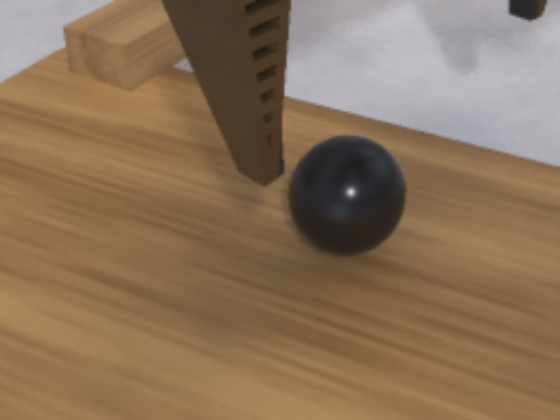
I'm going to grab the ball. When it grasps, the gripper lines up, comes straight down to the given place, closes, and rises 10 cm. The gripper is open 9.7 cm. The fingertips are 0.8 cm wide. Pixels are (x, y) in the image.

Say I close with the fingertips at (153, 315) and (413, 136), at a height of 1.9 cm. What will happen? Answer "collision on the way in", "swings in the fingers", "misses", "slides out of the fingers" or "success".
success
